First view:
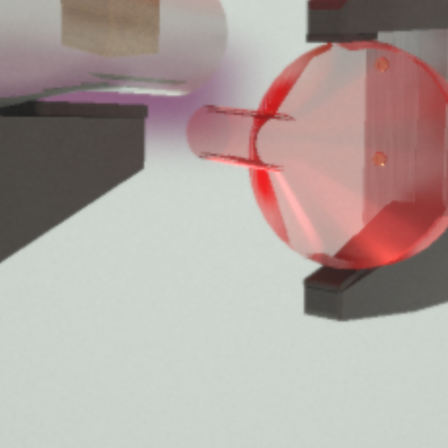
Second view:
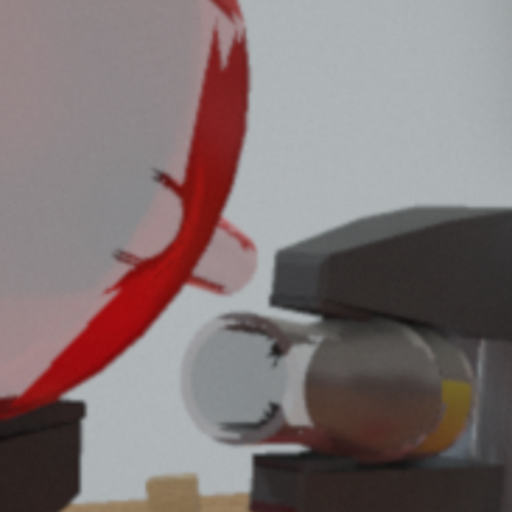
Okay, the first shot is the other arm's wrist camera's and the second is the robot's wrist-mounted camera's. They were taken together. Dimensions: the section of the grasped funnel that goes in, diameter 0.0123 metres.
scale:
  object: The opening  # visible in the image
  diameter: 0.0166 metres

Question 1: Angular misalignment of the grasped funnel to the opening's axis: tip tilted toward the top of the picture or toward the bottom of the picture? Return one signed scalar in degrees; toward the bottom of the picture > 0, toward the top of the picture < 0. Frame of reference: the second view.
6
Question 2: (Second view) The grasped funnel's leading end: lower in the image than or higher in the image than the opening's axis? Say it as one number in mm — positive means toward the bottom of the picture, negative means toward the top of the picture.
-16.5
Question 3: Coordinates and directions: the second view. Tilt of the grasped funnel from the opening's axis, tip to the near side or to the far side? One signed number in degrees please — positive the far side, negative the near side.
3
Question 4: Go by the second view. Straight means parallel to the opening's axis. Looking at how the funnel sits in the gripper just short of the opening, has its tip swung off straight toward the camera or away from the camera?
Its tip has swung 3° away from the camera.
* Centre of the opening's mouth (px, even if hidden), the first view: x=176, y=36
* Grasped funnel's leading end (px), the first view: x=208, y=132
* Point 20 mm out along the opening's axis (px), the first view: x=233, y=46
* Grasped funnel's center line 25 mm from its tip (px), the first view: x=276, y=142
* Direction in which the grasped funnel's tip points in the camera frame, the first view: [-0.52, -0.08, -0.85]
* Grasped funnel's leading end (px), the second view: x=226, y=262
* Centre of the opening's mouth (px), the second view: x=237, y=378
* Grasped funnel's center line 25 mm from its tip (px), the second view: x=145, y=218
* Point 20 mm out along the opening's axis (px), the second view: x=169, y=372
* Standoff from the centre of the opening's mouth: 9.4 mm
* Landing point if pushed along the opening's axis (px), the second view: x=255, y=270
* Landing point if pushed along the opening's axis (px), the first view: x=179, y=132
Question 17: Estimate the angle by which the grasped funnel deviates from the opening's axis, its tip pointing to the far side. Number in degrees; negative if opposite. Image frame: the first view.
4
